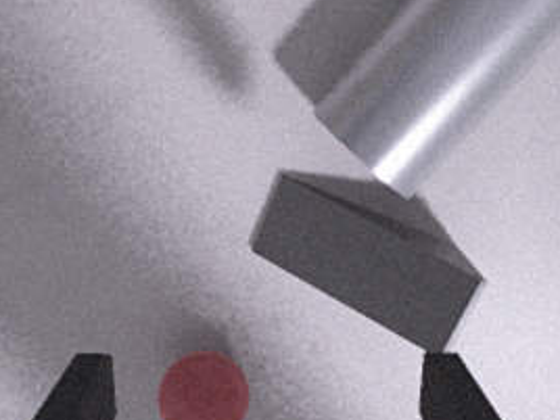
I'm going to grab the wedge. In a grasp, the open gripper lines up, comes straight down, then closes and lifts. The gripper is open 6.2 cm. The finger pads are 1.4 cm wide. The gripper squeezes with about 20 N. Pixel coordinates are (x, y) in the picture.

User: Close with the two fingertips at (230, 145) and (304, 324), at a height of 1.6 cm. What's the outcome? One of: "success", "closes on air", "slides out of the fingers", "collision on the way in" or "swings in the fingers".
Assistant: closes on air
